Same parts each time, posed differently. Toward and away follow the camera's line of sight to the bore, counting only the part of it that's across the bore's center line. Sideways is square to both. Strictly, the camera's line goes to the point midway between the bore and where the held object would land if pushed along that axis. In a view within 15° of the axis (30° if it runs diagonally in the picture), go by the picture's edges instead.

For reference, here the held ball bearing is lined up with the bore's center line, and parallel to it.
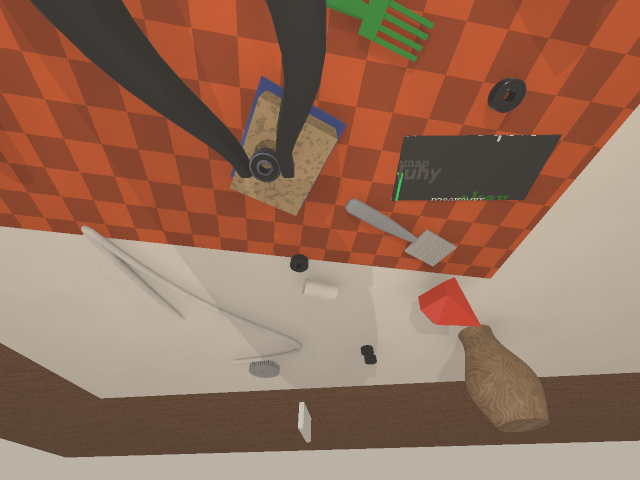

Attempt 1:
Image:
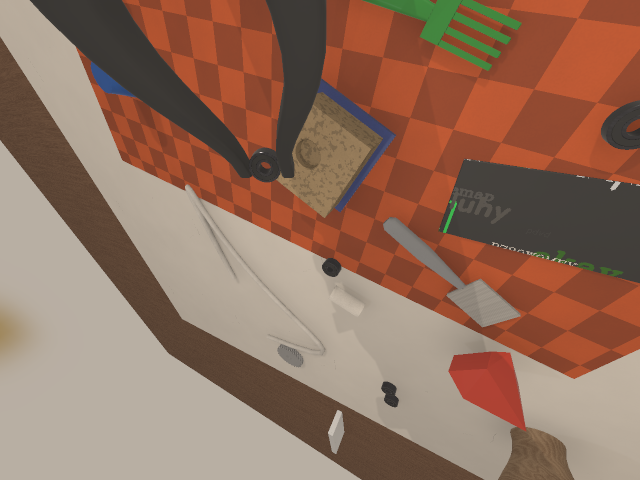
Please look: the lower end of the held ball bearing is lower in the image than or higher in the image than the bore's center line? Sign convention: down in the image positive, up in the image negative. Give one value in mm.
-7.3
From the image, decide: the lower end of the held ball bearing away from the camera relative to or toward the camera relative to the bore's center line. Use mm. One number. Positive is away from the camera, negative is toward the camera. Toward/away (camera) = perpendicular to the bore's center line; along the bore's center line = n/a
10.3
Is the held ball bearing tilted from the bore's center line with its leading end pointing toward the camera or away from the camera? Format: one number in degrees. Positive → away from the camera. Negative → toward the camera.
23.9
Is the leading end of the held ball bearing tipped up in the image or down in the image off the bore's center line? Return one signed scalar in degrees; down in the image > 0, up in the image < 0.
-15.2
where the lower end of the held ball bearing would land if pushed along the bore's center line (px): (291, 150)
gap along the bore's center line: 26.7 mm

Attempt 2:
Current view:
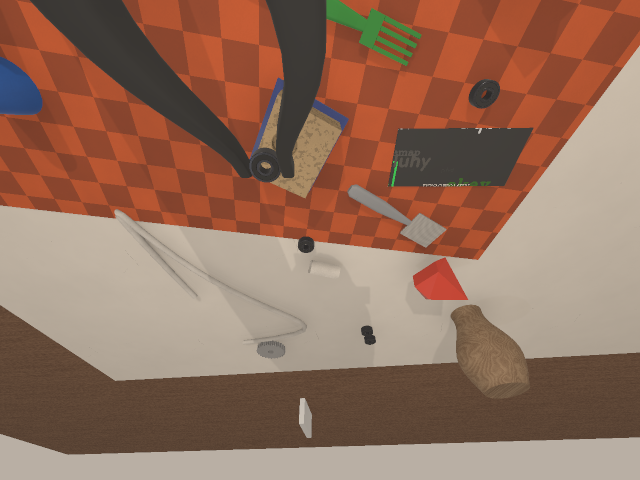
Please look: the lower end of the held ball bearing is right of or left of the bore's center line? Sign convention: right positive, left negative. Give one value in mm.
-6.8
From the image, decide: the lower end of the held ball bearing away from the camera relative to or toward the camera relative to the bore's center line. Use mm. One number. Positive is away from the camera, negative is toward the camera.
-1.4
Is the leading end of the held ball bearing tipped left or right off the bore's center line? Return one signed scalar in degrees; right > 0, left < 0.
-3.2
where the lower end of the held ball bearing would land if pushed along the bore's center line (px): (276, 139)
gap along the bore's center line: 45.6 mm

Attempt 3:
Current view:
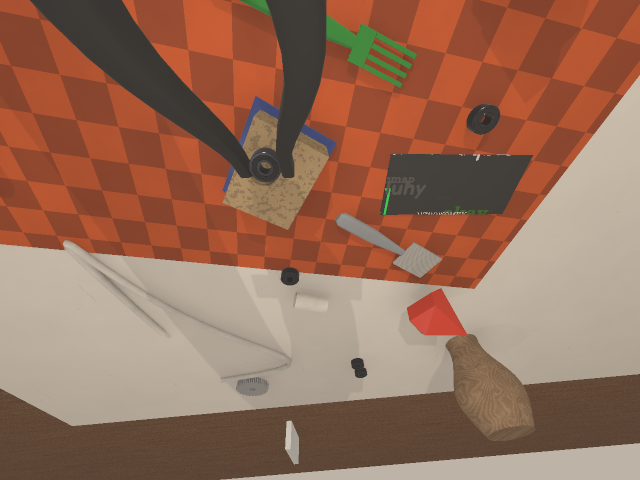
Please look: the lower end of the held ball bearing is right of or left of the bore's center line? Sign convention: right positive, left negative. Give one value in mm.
0.0
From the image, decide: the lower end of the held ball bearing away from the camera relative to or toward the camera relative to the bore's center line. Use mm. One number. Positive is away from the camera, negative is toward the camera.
-10.5
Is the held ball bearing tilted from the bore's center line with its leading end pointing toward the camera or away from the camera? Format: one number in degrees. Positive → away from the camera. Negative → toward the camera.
-3.4
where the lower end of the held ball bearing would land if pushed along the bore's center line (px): (268, 158)
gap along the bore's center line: 9.1 mm

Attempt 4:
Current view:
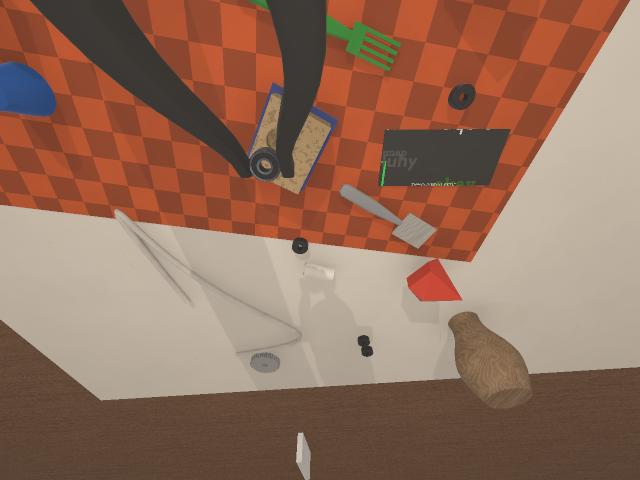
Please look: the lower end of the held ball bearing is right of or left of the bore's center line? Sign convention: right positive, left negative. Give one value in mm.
2.0
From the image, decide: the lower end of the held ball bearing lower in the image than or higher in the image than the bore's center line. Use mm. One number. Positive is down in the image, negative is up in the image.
-0.2
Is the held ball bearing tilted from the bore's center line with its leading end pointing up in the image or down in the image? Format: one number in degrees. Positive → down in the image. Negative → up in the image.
-0.1
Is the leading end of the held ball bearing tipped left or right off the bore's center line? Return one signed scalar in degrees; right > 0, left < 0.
-0.1
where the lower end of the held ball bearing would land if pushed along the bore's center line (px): (280, 141)
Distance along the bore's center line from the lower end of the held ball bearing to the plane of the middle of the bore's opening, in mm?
Unclear from nearly end-on: about 49 to 72 mm. A look from the side would help.

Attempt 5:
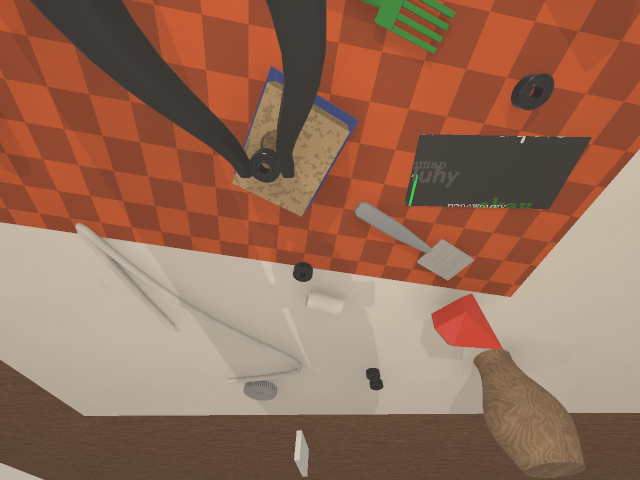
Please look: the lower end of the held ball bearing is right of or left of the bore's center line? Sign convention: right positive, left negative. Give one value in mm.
-5.6
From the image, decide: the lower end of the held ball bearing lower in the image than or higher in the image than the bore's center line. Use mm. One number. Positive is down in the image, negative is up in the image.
7.6
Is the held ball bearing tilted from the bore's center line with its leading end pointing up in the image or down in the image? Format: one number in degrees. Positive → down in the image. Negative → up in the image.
-7.2
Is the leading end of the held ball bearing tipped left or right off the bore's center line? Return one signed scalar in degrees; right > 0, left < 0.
2.5
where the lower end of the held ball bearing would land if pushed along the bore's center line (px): (268, 161)
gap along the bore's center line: 2.8 mm

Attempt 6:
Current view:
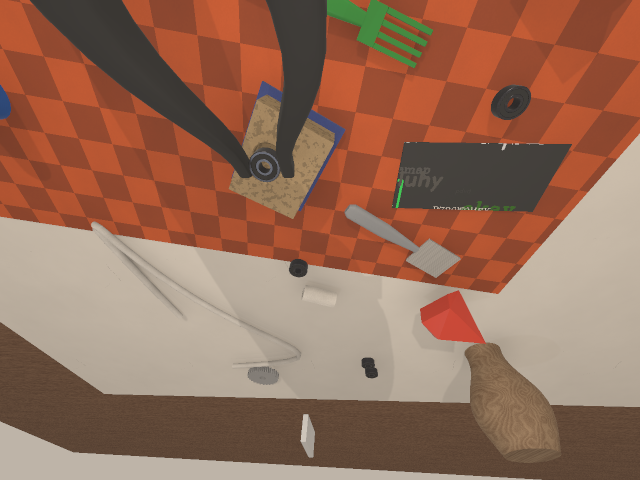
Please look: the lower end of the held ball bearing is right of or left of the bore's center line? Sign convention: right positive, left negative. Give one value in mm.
3.1
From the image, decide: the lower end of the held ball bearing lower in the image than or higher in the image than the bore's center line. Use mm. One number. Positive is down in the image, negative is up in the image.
-1.5
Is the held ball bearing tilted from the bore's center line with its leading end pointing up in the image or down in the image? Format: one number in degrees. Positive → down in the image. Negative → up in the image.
0.0
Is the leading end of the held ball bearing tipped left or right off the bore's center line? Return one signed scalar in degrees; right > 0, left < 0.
0.0
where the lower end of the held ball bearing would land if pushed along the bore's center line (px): (271, 156)
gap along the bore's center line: 11.9 mm

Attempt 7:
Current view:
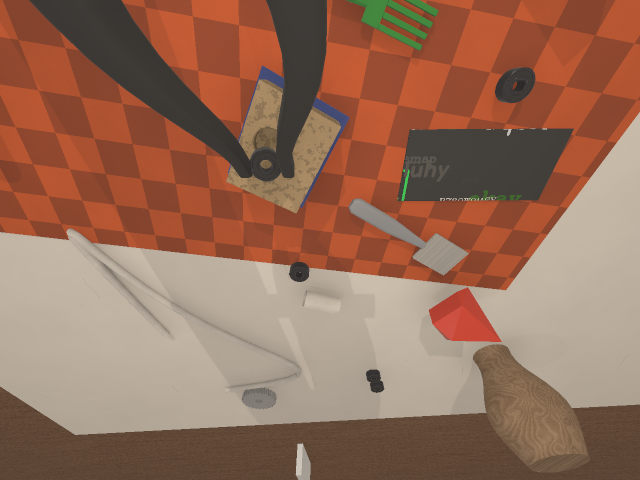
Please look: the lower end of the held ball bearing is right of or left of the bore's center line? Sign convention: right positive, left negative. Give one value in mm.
-2.4
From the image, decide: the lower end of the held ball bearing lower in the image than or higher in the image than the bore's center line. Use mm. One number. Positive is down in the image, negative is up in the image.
9.2
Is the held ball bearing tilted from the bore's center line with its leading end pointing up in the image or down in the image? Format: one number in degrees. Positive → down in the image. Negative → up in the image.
1.3
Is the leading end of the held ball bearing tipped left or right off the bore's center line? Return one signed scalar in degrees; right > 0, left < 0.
-12.3
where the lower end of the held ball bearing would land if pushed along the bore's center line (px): (267, 160)
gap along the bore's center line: 4.3 mm
